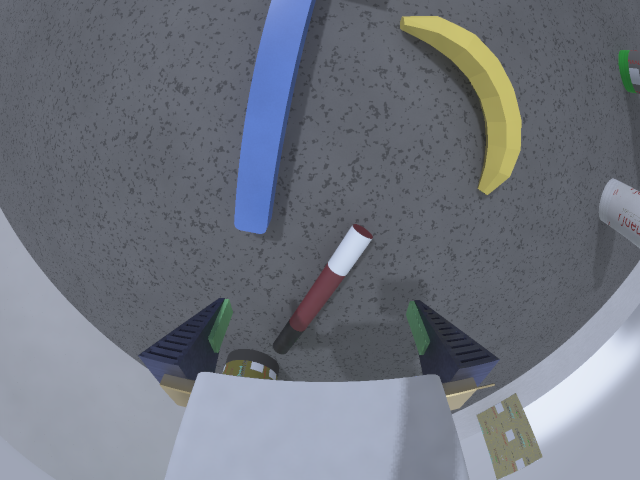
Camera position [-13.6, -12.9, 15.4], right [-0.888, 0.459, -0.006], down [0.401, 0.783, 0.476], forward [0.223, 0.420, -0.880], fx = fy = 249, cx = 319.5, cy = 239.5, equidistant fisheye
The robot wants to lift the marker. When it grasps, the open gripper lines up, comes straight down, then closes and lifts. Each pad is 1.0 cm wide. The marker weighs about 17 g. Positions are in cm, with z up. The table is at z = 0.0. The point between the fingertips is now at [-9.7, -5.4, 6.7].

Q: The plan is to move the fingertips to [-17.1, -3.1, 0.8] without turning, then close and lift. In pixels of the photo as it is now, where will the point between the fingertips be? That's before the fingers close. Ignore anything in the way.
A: [430, 231]

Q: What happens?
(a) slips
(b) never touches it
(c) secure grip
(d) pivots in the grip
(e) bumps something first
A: e

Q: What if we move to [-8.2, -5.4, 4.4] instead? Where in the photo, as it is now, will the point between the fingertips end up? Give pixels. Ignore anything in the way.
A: [296, 290]

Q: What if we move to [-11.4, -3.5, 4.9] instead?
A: [362, 298]
